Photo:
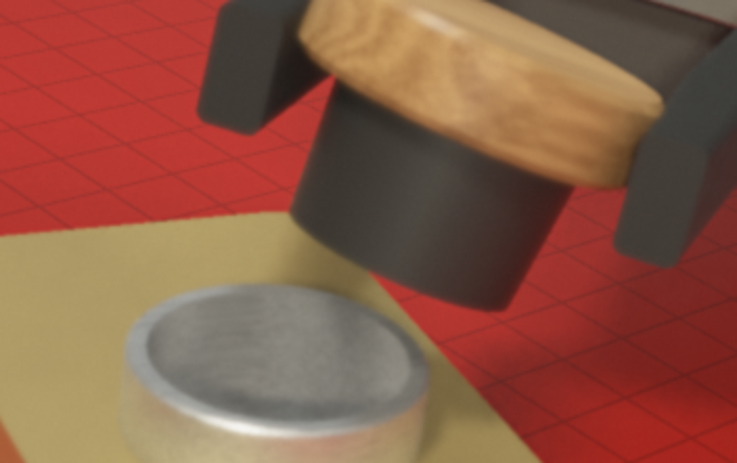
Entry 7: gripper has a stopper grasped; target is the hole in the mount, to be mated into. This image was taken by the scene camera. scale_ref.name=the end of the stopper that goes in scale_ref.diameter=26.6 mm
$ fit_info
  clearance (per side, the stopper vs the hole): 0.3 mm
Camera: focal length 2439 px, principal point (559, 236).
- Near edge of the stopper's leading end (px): (406, 288)
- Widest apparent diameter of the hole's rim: 265 px
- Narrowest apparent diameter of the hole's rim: 128 px
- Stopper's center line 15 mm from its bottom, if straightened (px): (417, 124)
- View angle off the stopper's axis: 78 degrees
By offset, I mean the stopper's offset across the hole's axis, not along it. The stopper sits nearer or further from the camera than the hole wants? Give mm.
Further, 4 mm.
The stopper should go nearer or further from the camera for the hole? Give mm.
Nearer, 4 mm.
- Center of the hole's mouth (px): (279, 353)
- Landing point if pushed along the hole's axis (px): (386, 348)
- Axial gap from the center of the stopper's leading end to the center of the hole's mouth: 1.1 cm
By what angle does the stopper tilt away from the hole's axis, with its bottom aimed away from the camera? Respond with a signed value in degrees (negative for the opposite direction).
-14
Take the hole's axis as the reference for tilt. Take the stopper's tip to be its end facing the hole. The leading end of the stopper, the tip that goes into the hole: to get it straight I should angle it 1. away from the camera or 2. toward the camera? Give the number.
1
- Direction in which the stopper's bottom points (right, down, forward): [-0.41, 0.89, 0.17]
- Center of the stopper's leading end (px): (399, 257)
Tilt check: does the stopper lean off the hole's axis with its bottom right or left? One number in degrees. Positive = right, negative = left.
-16
